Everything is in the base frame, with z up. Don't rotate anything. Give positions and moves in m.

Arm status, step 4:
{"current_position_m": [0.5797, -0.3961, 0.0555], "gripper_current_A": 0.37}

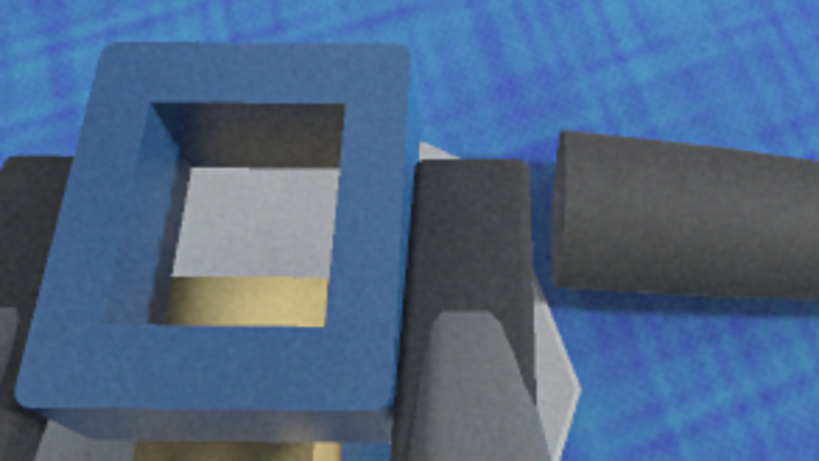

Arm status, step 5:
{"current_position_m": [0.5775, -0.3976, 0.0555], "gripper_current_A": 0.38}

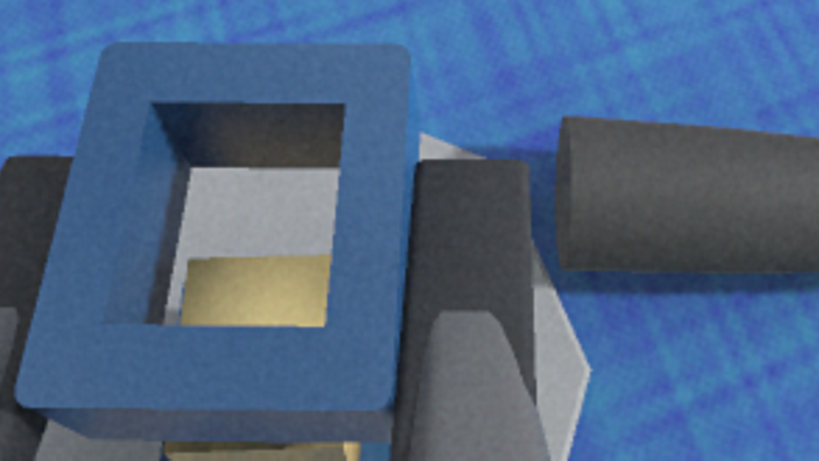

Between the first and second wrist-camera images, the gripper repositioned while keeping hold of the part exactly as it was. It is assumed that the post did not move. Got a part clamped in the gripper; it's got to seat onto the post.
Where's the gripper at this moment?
[0.5775, -0.3976, 0.0555]
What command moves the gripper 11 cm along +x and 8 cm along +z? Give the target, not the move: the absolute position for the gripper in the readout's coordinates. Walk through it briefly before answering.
Now at [0.5775, -0.3976, 0.0555]
Move by [0.1100, 0.0000, 0.0800]
x: 0.5775 + 0.1100 = 0.6875
y: -0.3976 + 0.0000 = -0.3976
z: 0.0555 + 0.0800 = 0.1355
=> [0.6875, -0.3976, 0.1355]
